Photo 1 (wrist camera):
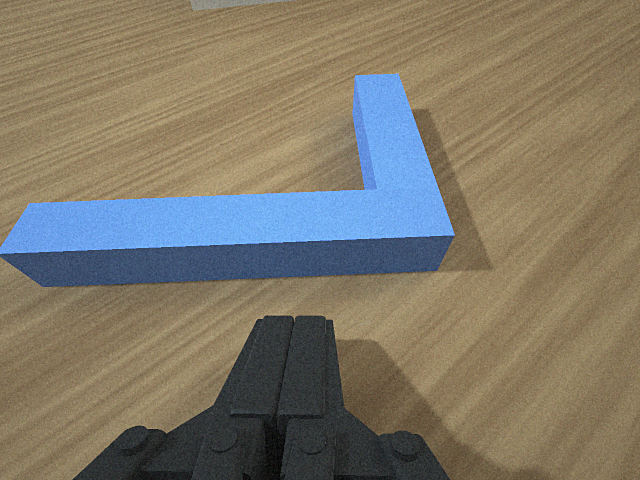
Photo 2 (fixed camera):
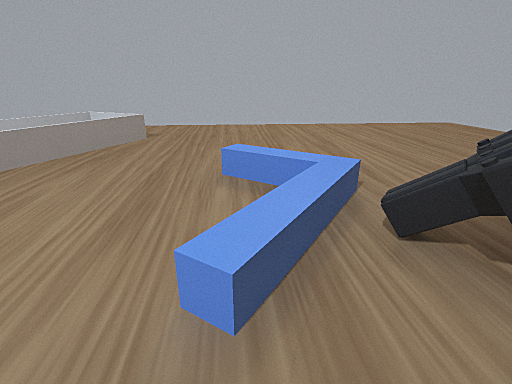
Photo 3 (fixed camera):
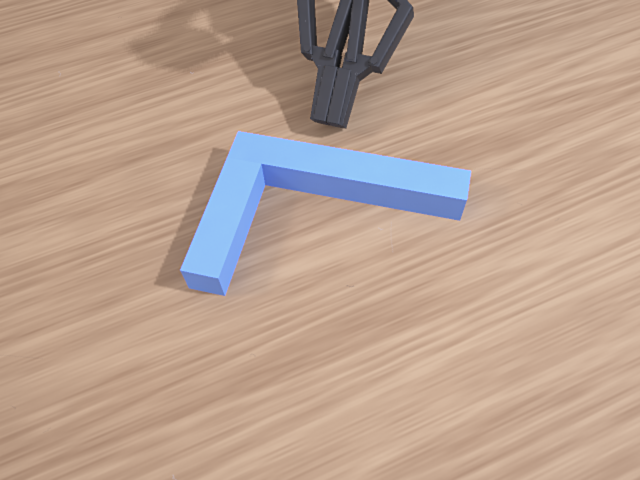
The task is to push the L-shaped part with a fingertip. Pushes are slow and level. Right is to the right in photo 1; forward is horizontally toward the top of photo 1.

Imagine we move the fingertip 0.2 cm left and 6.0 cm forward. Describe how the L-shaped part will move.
It slides along with almost no turn.

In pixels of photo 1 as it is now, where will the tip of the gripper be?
[296, 198]

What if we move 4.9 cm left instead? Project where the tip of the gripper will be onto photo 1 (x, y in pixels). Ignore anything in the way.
[131, 346]

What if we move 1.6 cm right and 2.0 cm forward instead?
[344, 286]

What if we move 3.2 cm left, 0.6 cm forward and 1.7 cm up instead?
[173, 301]

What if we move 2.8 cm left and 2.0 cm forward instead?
[214, 287]

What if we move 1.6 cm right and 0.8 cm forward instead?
[348, 321]
